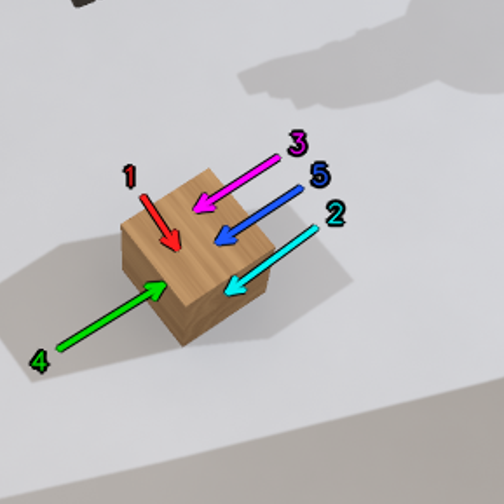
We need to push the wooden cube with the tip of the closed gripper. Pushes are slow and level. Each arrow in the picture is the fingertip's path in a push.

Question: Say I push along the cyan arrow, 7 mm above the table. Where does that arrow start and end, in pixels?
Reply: From [315, 228] to [228, 292]

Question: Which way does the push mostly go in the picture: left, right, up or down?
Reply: left

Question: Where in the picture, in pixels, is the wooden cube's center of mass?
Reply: [195, 259]

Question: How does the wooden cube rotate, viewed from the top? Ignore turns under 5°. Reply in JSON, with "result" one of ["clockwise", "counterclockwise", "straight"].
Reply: {"result": "clockwise"}
